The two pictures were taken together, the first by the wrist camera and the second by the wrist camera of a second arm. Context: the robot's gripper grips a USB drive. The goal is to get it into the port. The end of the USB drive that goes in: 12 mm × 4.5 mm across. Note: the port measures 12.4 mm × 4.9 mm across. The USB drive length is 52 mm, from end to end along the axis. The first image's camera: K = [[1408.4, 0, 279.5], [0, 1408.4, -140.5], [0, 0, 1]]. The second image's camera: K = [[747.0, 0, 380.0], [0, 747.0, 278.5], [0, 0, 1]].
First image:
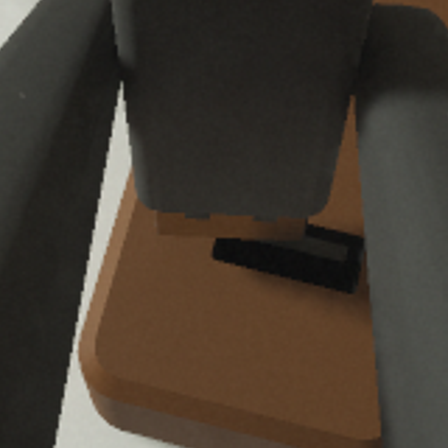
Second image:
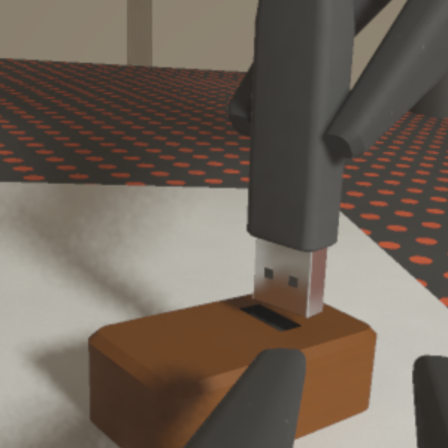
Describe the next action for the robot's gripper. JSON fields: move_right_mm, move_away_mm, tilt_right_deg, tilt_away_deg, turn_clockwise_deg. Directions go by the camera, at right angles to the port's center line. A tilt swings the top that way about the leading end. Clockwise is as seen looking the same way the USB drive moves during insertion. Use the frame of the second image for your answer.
{"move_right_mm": -2.9, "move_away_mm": 4.3, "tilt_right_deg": 1, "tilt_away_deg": 1, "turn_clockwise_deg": 12}
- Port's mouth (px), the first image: (289, 248)
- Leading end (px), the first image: (231, 212)
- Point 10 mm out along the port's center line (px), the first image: (295, 211)
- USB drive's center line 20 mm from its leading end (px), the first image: (235, 119)
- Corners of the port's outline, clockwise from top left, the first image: (224, 202), (367, 237), (355, 295), (209, 259)
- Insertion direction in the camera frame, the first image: [-0.04, 0.52, 0.85]
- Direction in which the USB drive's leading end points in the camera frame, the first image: [-0.04, 0.53, 0.84]
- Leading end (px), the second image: (287, 305)
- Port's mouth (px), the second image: (269, 317)
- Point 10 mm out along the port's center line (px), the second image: (273, 264)
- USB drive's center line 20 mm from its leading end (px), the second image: (294, 192)
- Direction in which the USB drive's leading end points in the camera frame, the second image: [-0.10, 0.94, 0.34]
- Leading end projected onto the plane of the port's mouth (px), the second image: (285, 327)
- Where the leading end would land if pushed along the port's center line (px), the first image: (230, 227)
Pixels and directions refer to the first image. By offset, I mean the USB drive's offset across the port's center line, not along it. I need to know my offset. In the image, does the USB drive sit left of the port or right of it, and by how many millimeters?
Left of it, 5.1 mm
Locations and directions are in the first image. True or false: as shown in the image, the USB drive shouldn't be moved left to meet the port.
True
